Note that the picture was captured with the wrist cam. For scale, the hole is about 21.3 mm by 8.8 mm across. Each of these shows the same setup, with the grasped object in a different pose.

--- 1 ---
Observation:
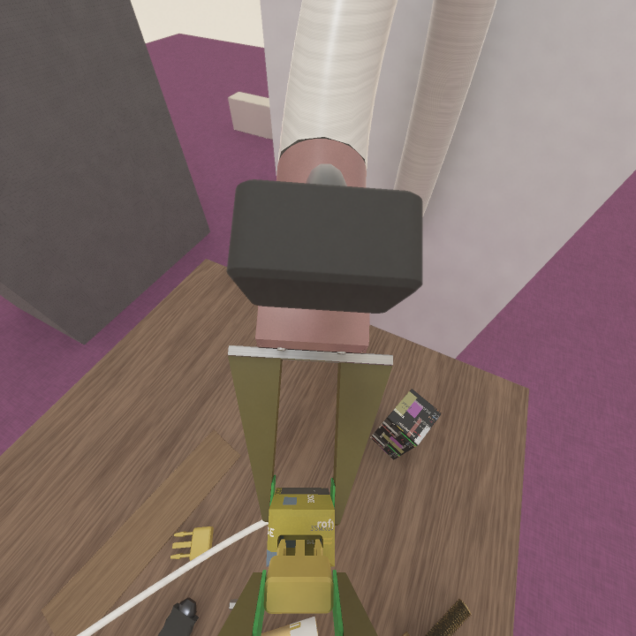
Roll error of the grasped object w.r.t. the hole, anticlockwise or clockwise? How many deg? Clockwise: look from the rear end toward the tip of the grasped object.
0°

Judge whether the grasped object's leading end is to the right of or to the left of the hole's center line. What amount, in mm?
0.0 mm

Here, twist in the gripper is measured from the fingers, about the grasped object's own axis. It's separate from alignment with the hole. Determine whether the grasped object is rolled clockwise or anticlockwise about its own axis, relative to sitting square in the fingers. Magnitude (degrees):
0°

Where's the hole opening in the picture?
(300, 545)

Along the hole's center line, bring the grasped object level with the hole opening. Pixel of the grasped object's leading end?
(300, 545)

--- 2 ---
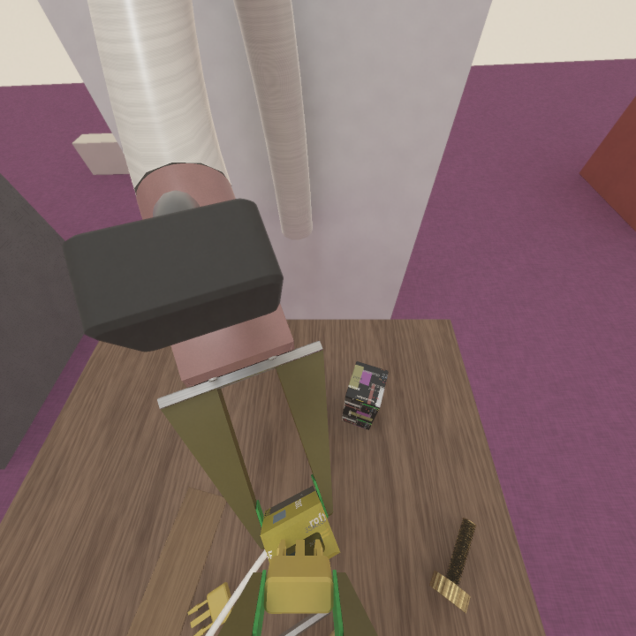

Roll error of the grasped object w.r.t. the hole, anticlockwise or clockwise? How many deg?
25° clockwise

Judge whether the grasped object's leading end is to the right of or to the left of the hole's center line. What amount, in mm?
0.7 mm left

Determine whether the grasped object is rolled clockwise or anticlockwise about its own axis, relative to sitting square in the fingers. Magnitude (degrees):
0°

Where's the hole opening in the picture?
(302, 552)

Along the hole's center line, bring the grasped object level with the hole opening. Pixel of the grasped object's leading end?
(299, 544)

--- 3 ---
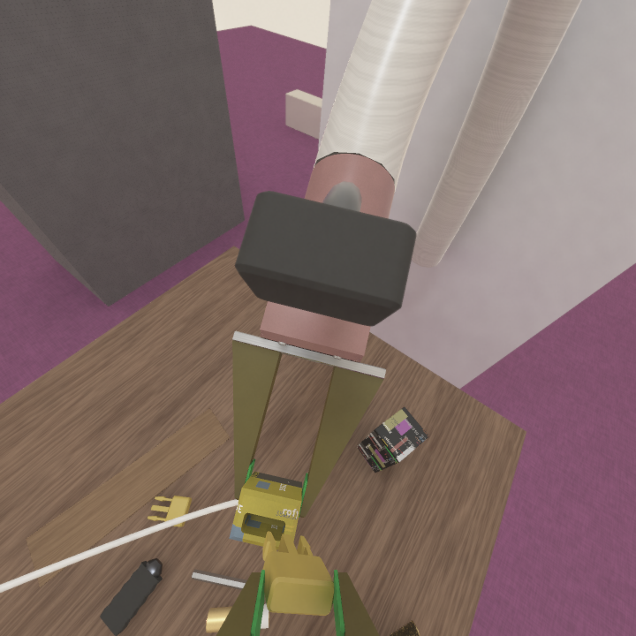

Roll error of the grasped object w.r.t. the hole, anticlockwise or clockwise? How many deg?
2° clockwise

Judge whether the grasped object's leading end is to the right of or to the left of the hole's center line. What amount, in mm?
11.2 mm right

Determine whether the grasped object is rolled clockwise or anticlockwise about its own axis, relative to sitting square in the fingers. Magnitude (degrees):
14° clockwise

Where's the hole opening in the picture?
(263, 526)

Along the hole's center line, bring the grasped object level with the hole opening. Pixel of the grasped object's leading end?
(285, 530)

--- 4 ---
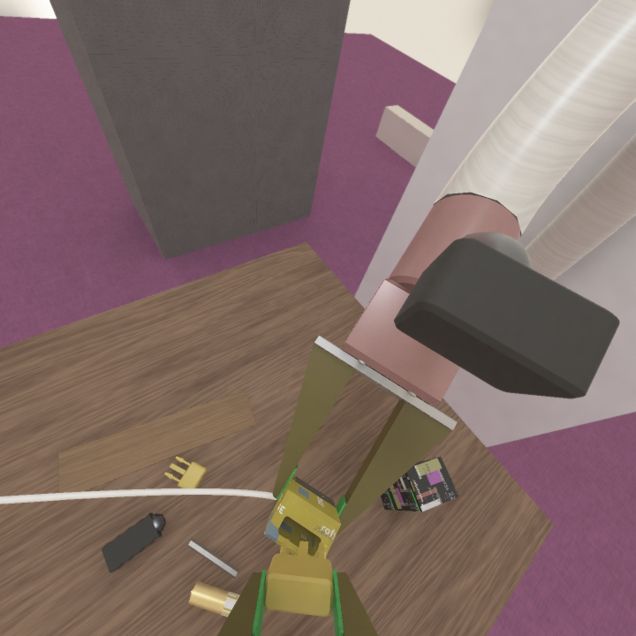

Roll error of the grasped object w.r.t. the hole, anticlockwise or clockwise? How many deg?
26° anticlockwise

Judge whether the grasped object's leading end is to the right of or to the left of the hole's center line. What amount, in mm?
2.0 mm right

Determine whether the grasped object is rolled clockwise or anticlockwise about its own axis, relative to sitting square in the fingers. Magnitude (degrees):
4° clockwise

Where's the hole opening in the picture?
(299, 535)

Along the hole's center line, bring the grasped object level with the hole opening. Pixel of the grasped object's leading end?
(303, 538)
